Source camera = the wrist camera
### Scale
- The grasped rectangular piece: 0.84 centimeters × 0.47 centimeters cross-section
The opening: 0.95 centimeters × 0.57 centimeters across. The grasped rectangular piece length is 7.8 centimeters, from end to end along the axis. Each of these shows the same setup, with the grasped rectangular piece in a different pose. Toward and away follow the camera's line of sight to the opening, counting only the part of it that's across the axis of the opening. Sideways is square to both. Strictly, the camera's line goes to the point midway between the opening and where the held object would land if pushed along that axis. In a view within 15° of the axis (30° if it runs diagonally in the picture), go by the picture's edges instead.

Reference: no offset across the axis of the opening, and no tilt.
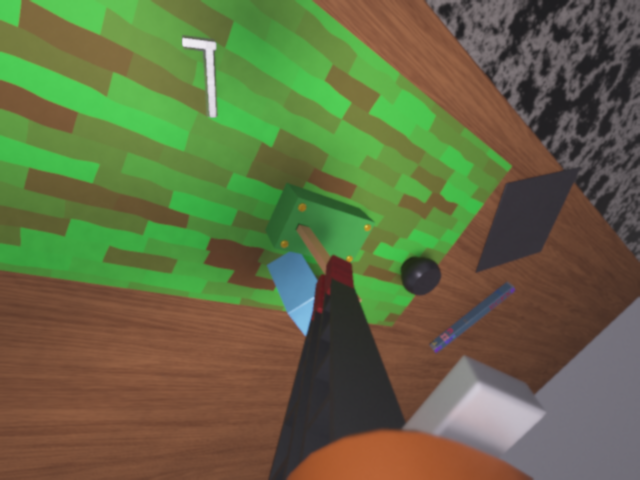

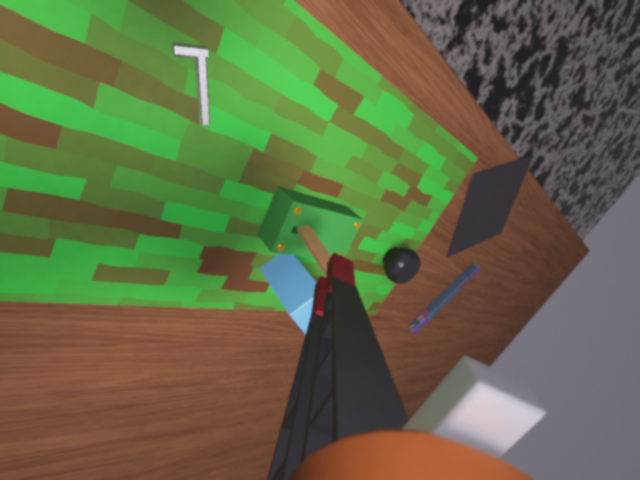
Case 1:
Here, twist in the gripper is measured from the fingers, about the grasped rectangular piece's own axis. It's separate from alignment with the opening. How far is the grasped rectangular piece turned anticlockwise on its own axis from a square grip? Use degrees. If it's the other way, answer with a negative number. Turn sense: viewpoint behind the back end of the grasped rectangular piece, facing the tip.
+29
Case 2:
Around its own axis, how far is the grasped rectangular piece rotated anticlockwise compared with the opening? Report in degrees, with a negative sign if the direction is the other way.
+29
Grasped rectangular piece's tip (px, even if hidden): [302, 228]
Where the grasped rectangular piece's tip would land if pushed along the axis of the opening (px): [299, 225]

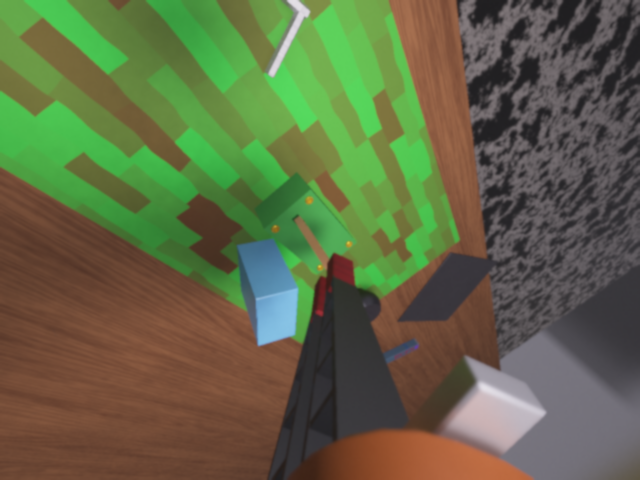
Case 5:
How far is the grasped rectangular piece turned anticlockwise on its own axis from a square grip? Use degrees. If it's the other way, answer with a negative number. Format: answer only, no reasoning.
-30
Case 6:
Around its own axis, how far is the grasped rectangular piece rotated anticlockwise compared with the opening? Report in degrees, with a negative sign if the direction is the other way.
-4
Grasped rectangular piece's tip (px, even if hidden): [299, 221]
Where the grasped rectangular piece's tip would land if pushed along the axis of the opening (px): [298, 219]

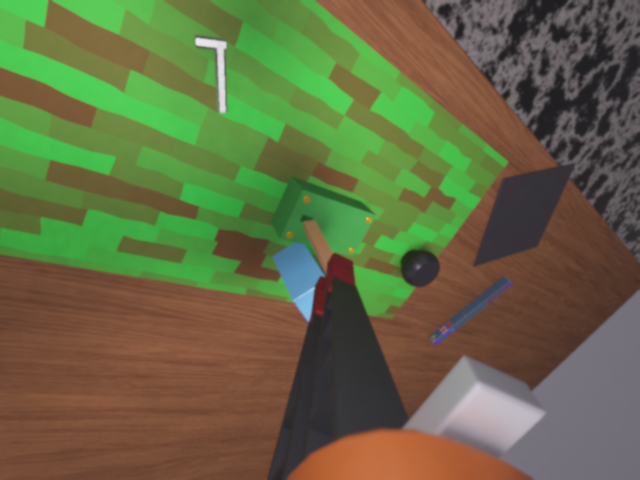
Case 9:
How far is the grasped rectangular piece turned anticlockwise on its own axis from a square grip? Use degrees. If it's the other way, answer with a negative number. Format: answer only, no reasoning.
+24
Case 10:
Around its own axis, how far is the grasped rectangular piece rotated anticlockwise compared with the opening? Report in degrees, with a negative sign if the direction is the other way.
+24
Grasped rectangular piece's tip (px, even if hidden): [308, 223]
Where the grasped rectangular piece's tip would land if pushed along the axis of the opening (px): [303, 215]

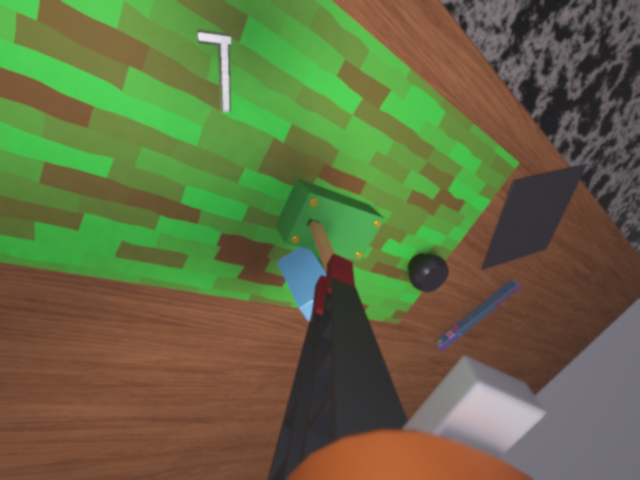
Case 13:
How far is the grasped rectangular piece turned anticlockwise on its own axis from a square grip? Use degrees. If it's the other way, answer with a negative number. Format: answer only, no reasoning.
-1
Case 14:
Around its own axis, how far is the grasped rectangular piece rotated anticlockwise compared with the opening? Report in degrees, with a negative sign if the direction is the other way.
-1
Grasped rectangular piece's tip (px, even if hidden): [315, 224]
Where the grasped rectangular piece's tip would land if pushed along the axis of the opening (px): [315, 224]

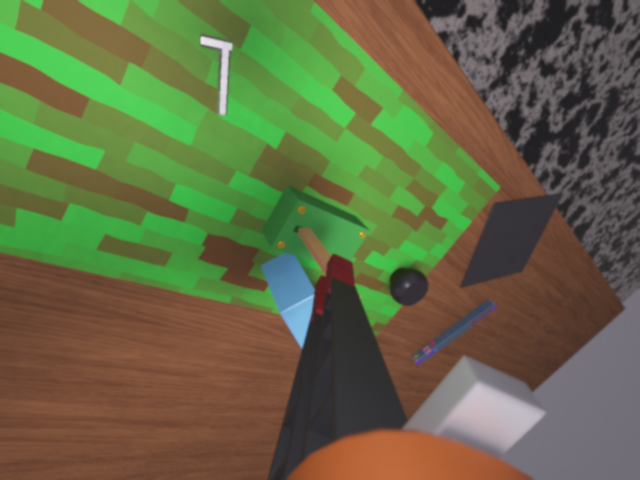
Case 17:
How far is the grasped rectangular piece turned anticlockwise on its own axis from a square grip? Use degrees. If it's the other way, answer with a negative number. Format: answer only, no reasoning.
+18
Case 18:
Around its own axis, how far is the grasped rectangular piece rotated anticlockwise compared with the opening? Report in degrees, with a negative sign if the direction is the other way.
+23
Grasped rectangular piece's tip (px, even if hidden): [303, 230]
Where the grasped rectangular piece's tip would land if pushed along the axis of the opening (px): [301, 227]

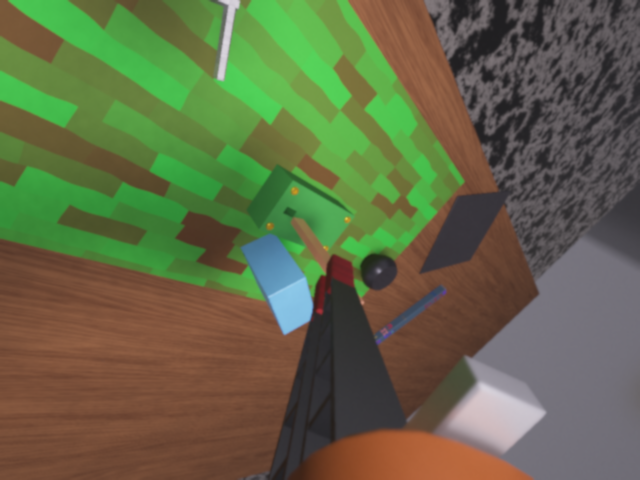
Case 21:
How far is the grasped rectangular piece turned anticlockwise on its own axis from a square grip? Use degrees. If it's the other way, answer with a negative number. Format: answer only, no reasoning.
0
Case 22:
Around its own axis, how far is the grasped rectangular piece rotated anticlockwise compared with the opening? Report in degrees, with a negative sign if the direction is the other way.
+11
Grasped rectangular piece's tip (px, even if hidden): [296, 220]
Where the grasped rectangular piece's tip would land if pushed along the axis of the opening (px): [291, 214]

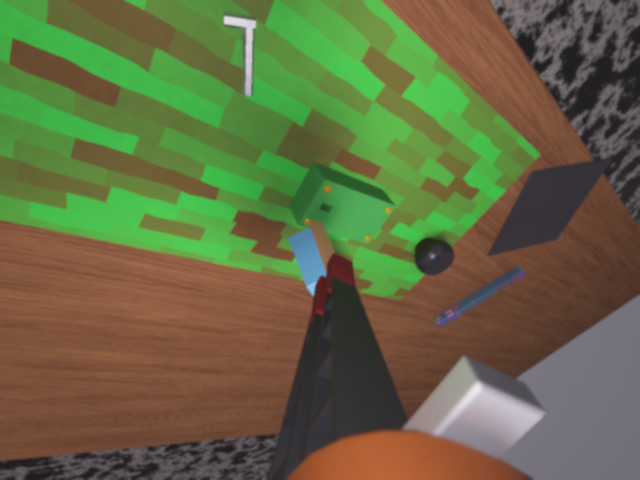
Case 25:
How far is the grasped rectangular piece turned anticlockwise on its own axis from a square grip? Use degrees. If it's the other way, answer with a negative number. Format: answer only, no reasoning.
-1
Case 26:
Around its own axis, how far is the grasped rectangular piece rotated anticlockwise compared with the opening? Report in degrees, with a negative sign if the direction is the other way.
0
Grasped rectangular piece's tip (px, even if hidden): [316, 223]
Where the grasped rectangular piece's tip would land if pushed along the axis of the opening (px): [311, 214]
